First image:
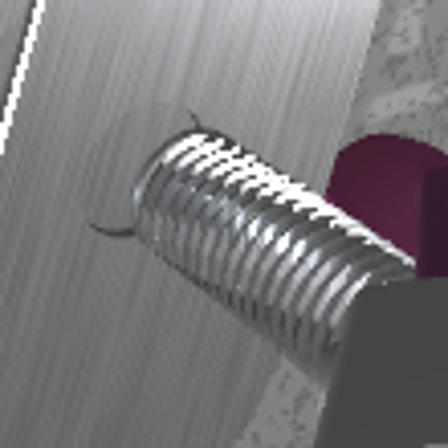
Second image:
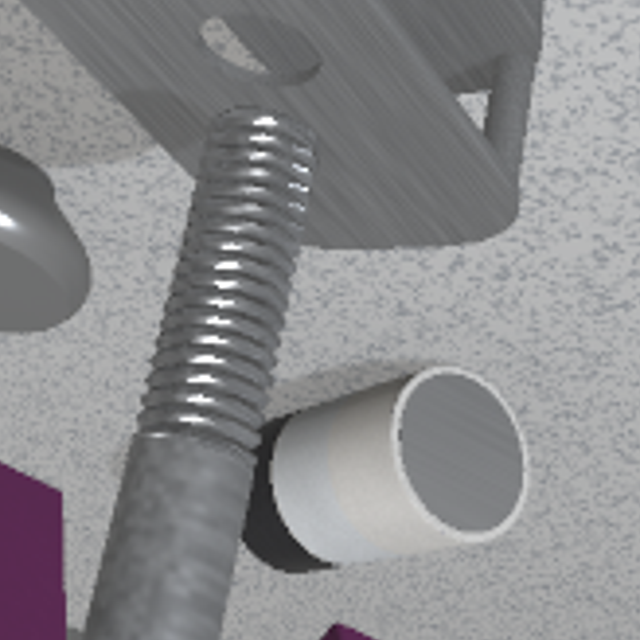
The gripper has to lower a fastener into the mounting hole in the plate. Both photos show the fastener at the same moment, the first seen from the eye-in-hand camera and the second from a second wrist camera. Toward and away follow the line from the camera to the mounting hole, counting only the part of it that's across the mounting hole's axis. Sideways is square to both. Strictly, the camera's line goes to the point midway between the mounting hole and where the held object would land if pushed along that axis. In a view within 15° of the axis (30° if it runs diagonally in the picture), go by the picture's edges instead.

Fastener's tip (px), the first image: (184, 188)
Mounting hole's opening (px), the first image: (143, 170)
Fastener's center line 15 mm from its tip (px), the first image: (279, 258)
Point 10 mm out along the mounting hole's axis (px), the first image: (198, 218)
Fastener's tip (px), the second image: (265, 134)
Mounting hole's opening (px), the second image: (258, 51)
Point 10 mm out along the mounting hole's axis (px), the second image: (237, 130)
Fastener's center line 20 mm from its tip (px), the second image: (224, 315)
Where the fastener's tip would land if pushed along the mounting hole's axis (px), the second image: (283, 62)
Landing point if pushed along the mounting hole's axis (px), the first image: (135, 145)

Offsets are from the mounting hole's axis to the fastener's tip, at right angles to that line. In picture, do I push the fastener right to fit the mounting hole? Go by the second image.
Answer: No

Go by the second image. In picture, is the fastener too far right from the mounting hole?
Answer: Yes

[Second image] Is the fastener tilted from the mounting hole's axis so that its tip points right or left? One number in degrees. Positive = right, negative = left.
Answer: -1

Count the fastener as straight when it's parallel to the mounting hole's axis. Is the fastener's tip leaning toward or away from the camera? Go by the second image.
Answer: It's leaning toward the camera.

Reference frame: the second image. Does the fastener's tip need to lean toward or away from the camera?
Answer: It needs to lean away from the camera.

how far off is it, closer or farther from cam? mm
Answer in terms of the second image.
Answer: farther, 0.9 mm

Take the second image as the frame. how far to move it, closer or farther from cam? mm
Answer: closer, 0.9 mm

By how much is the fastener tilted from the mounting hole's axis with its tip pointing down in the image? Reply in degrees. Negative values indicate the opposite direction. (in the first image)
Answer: 3

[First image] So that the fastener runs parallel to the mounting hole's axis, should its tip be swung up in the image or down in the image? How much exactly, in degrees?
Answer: 3° up
